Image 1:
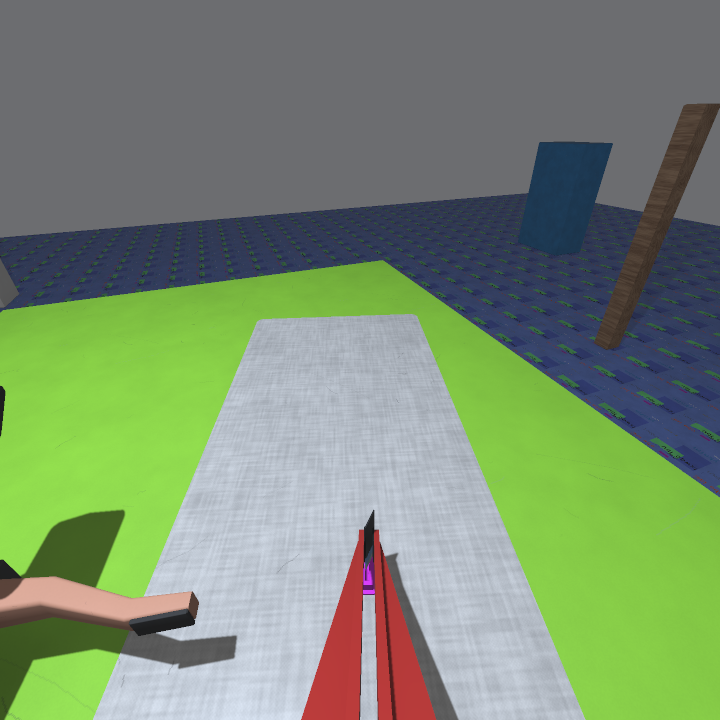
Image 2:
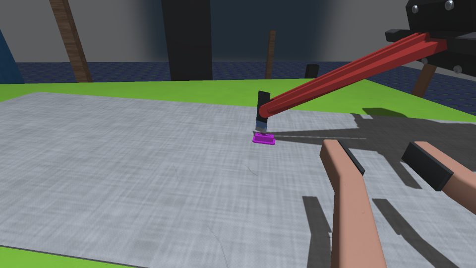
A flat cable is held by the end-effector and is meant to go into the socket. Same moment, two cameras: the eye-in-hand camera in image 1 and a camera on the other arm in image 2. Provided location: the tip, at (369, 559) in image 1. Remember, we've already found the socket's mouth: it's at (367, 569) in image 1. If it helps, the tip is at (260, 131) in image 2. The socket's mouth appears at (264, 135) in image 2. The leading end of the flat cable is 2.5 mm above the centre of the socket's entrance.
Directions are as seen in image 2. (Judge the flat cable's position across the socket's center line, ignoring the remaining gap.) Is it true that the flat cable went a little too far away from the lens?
Yes

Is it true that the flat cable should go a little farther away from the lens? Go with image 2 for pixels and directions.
No

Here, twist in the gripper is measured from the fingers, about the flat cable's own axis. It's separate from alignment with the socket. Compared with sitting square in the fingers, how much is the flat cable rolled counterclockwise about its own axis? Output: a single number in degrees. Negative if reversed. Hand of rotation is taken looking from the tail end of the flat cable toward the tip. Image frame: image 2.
-24

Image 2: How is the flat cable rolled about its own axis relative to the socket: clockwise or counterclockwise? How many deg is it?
Clockwise, 24°

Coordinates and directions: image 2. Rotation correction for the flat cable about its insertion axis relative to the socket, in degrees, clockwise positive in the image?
-24
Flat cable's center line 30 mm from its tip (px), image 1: (369, 527)
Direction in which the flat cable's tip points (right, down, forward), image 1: [0.02, 0.84, 0.54]
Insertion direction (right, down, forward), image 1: [0.01, 0.84, 0.54]
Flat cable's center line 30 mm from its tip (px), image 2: (263, 100)
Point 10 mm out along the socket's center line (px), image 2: (265, 125)
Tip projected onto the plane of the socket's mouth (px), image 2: (260, 133)
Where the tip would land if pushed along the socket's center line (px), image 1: (369, 562)

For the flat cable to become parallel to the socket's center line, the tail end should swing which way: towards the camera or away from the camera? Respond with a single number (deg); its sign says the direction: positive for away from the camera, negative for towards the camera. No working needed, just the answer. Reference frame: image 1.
0

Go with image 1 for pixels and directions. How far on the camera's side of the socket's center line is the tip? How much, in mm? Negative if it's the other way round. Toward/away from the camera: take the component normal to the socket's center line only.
-4
